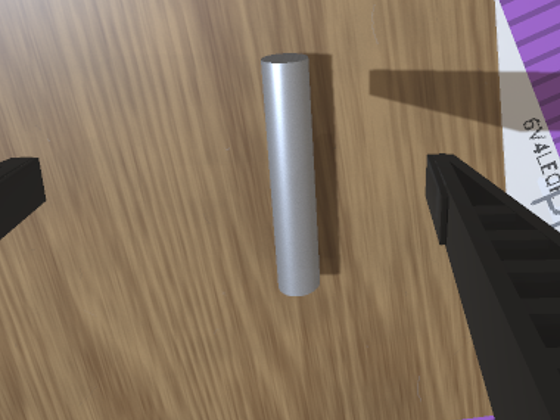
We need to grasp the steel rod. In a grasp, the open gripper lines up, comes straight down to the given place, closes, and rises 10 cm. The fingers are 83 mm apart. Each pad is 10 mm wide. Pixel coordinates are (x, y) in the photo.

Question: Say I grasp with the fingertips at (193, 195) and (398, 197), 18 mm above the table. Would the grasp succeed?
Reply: No
